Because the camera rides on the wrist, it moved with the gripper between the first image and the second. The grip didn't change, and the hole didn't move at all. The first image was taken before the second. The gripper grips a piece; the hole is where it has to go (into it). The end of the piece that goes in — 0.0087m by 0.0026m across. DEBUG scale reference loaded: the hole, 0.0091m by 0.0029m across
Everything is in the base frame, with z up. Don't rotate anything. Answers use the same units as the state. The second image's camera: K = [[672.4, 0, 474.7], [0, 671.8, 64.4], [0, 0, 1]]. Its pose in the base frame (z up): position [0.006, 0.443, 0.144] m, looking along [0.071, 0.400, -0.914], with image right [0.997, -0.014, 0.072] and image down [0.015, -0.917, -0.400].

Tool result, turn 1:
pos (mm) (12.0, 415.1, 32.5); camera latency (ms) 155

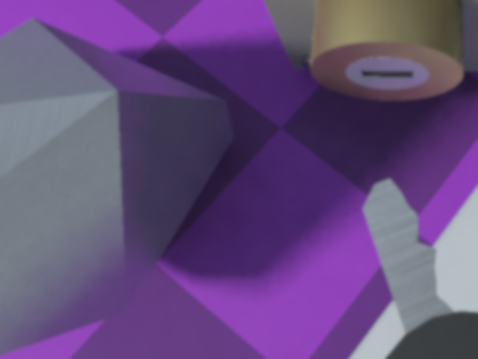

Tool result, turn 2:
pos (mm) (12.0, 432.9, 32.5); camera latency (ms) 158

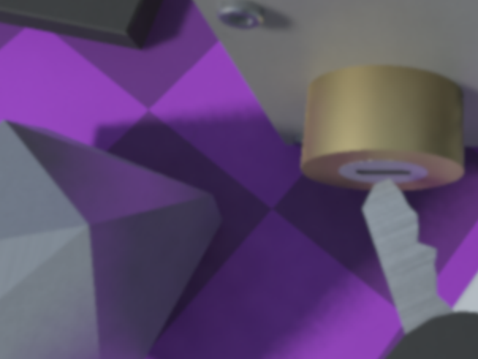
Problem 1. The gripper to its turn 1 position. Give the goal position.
(12.0, 415.1, 32.5)
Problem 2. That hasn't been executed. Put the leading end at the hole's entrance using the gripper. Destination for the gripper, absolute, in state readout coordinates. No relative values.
(11.9, 435.1, 31.1)
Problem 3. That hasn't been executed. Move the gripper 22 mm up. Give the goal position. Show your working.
Now at (12.0, 432.9, 32.5)
Move by (0.0, 0.0, 22.0)
x: 12.0 + 0.0 = 12.0
y: 432.9 + 0.0 = 432.9
z: 32.5 + 22.0 = 54.5
Answer: (12.0, 432.9, 54.5)
